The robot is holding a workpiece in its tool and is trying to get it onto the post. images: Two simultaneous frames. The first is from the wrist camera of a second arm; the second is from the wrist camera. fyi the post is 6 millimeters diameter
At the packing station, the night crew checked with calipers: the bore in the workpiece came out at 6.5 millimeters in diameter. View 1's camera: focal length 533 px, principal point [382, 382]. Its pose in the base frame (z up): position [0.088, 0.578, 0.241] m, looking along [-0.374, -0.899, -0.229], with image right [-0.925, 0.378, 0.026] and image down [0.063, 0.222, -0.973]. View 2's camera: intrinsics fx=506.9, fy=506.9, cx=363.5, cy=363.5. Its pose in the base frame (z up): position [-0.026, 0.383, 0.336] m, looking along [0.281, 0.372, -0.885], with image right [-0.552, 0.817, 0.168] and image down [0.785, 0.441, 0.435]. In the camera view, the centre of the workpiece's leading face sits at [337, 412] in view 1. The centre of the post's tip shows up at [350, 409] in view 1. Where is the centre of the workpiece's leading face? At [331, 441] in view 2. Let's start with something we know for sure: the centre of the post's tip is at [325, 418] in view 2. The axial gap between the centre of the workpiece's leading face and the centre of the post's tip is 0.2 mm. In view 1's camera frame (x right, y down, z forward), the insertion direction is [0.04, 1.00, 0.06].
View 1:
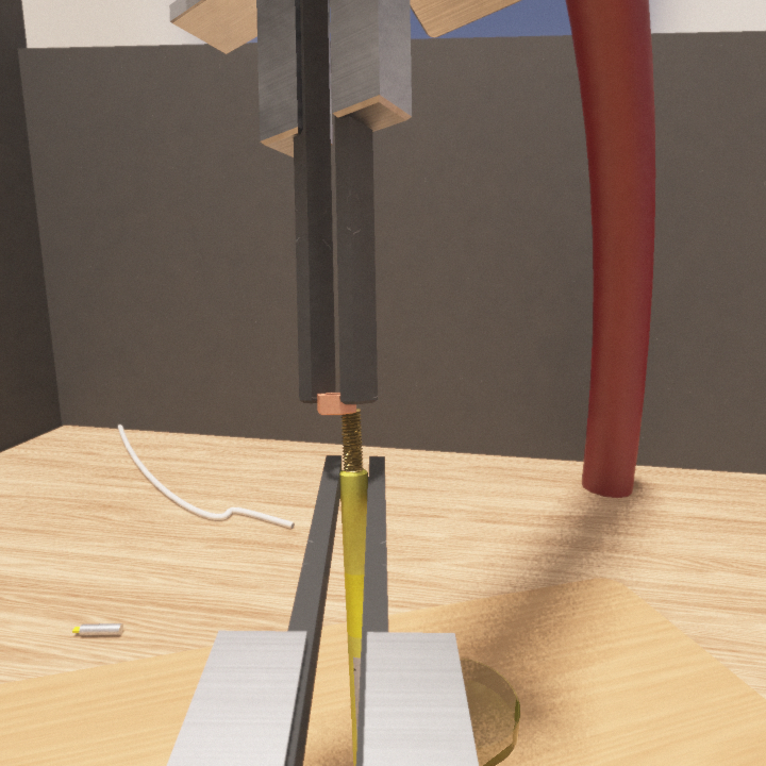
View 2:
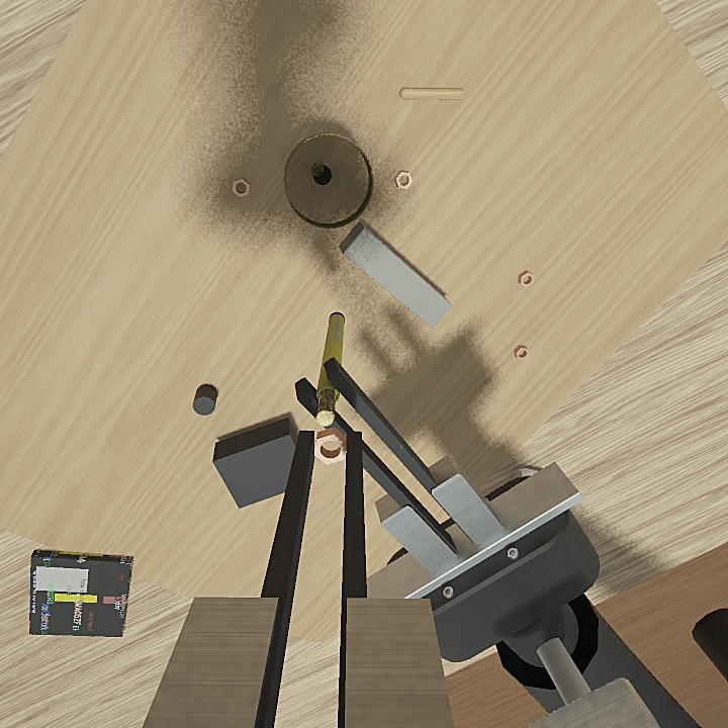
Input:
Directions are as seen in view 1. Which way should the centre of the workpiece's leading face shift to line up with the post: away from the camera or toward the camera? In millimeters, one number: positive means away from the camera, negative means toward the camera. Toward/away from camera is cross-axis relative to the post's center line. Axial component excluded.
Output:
+7.5

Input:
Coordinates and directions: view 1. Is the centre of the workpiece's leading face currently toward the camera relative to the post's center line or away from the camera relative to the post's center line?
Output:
toward

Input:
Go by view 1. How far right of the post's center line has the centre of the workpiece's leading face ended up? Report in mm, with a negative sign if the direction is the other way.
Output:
-3.8

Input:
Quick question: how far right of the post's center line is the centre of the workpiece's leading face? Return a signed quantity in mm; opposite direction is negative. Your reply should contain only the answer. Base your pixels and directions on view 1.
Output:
-3.8
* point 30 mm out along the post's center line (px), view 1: [345, 303]
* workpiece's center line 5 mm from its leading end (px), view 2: [330, 449]
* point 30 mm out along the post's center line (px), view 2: [318, 470]
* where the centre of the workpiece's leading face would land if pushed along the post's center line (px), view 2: [331, 441]
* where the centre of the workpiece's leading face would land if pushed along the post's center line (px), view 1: [337, 413]
